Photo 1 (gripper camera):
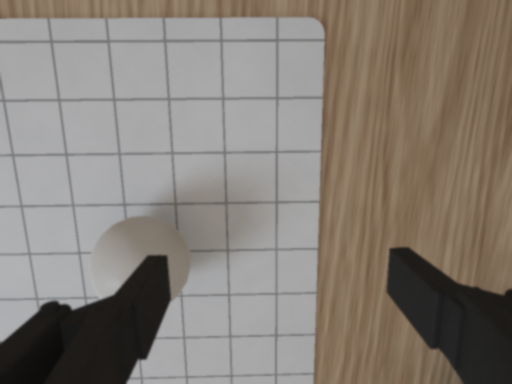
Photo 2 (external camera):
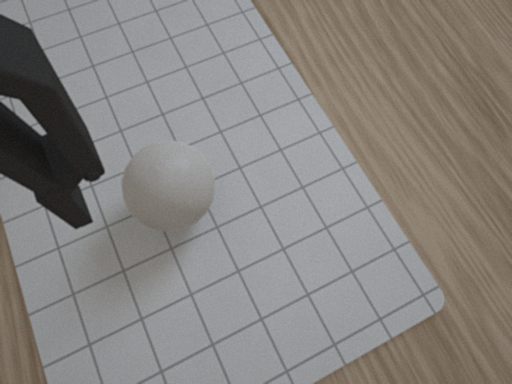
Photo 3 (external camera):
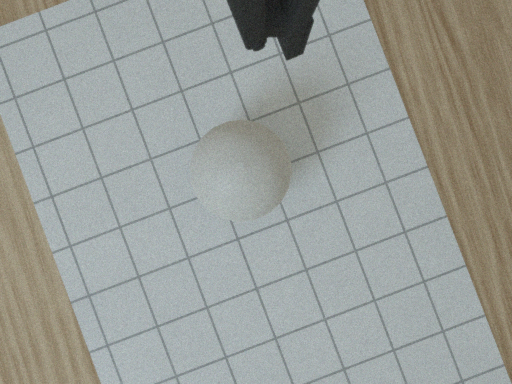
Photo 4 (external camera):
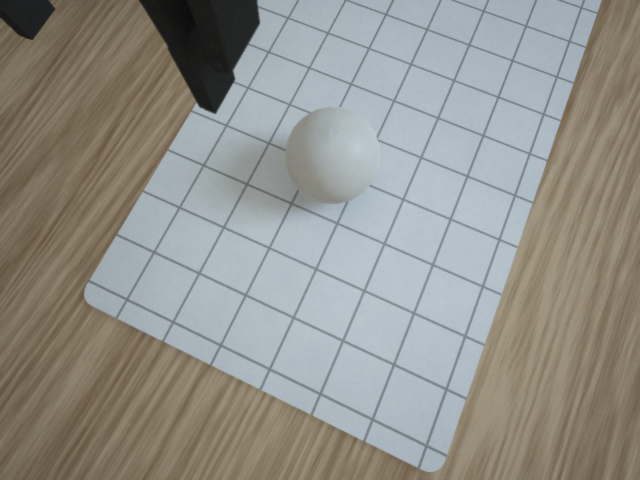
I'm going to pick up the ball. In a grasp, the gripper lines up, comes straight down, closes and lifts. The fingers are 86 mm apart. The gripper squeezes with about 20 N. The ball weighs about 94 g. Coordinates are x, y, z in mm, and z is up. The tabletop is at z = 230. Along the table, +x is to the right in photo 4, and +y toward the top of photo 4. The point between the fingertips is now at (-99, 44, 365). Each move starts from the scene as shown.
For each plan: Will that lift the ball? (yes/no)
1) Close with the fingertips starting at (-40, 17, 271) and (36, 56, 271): yes
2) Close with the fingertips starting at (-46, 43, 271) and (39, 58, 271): yes
